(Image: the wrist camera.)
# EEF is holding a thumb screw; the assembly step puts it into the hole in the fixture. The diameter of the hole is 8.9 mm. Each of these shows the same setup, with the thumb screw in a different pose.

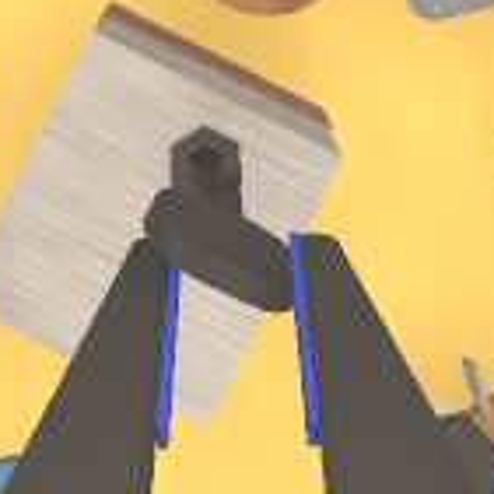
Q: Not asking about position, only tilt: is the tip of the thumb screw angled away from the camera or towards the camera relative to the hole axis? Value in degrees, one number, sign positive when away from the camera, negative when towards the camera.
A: 0.0
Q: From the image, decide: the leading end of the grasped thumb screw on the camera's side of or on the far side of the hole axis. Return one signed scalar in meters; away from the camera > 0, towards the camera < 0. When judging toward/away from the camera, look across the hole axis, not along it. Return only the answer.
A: +0.0032
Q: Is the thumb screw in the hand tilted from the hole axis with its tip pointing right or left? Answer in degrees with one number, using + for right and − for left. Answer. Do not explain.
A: 0.0
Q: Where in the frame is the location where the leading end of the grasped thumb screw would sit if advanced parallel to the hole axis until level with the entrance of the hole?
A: (221, 182)

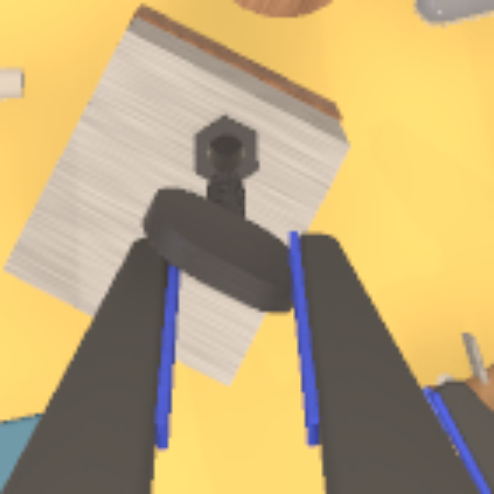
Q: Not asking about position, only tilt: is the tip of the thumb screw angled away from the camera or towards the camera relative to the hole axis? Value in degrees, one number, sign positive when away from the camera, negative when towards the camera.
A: 0.0
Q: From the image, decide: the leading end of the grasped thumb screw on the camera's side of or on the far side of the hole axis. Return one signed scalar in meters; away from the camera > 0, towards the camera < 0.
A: 0.0000
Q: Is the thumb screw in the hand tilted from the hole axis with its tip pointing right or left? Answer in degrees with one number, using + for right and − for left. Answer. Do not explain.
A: 0.0
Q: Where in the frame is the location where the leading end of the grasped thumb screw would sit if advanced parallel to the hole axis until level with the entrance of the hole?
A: (226, 153)
